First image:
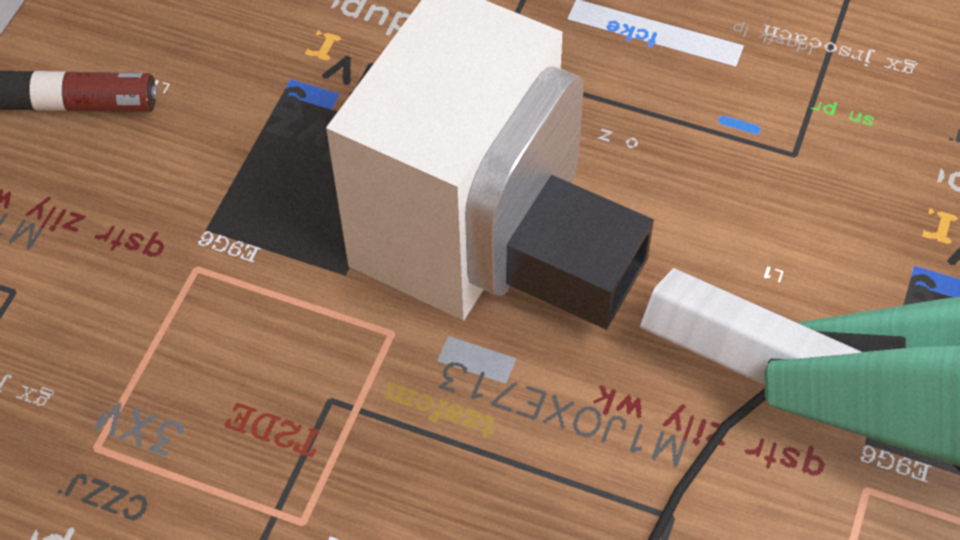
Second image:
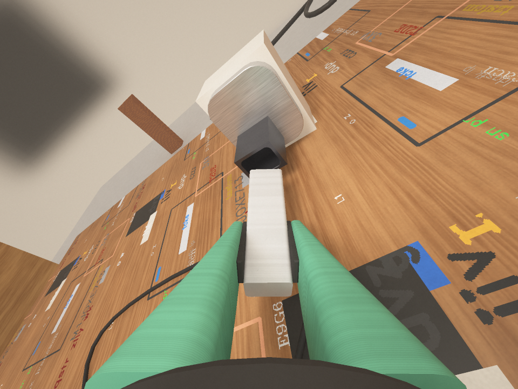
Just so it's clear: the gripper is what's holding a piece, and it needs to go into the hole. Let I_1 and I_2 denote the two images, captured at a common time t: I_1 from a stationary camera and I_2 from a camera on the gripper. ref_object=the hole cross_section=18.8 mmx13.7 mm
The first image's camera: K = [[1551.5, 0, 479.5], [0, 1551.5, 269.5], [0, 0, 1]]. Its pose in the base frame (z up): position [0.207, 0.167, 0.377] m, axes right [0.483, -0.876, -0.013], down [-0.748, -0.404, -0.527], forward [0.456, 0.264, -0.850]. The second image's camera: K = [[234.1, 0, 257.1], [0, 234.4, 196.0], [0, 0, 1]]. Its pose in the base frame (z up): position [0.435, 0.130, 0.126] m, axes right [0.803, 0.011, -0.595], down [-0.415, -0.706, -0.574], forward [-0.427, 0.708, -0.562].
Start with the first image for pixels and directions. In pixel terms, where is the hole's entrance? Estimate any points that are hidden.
[630, 275]
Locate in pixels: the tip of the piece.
[657, 297]
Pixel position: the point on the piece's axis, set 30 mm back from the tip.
[773, 350]
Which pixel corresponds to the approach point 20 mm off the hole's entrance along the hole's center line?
[707, 309]
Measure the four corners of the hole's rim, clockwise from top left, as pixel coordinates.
[649, 230], [645, 260], [610, 319], [614, 290]
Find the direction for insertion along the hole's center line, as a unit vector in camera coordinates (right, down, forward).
[-0.88, -0.40, 0.26]
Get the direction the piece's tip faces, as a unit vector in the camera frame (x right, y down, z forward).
[-0.87, -0.41, 0.26]
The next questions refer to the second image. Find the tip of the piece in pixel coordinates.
[265, 177]
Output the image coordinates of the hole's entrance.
[260, 163]
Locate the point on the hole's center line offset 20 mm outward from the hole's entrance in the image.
[260, 189]
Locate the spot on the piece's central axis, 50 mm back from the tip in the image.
[267, 264]
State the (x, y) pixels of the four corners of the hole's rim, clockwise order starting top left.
[239, 163], [267, 145], [282, 163], [254, 179]
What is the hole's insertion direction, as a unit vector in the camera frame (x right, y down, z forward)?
[0.01, -0.71, 0.71]
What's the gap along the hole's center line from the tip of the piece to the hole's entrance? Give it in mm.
7.5 mm
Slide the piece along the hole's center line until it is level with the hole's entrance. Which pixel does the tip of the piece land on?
[265, 168]
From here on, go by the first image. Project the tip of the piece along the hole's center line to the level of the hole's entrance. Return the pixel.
[629, 284]
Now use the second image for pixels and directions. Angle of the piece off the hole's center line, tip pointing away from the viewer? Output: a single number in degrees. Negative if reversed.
0
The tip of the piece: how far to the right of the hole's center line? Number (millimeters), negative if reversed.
2.7
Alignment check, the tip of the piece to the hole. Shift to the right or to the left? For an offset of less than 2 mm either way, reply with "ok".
left
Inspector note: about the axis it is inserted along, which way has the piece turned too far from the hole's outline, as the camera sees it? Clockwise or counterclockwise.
clockwise
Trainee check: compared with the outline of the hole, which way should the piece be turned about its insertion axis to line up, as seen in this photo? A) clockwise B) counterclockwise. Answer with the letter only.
B
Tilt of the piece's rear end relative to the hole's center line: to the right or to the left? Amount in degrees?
0 deg
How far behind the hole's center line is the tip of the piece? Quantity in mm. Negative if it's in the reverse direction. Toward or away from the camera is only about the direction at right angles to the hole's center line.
3.7
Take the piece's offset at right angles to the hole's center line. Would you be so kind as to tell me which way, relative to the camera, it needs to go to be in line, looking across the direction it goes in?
Toward the camera
